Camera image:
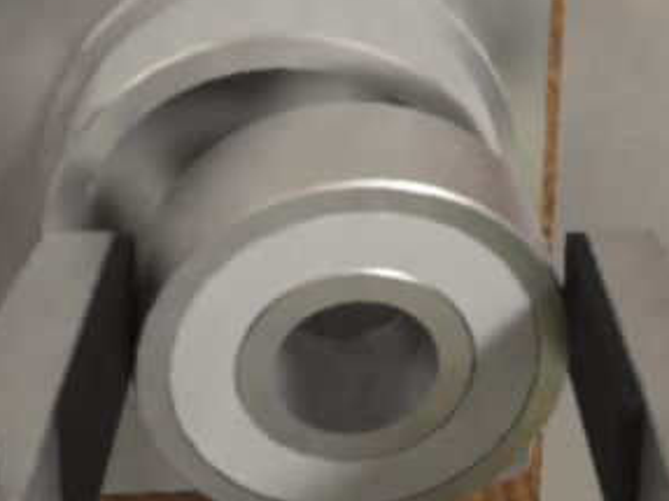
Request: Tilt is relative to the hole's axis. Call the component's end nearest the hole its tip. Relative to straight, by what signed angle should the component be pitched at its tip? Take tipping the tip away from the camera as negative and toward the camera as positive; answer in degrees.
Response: -5.5°
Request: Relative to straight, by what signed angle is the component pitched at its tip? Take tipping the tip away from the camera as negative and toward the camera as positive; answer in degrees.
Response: +5.5°
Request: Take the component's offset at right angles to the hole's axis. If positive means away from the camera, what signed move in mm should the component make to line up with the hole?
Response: -1.3 mm
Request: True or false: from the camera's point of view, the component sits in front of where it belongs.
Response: False
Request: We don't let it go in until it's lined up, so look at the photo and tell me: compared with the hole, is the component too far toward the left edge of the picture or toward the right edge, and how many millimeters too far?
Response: Toward the right edge, 5.1 mm
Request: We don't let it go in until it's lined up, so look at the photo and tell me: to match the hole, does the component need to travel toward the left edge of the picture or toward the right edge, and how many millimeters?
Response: Toward the left edge, 5.1 mm
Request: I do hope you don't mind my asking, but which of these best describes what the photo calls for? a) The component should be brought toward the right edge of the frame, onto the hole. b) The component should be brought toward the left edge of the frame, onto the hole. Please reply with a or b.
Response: b
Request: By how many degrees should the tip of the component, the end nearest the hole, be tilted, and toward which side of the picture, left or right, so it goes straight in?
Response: 2.9° to the right
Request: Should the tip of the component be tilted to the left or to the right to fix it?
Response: The tip should be tilted to the right.
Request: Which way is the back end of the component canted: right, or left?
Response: It's canted right.
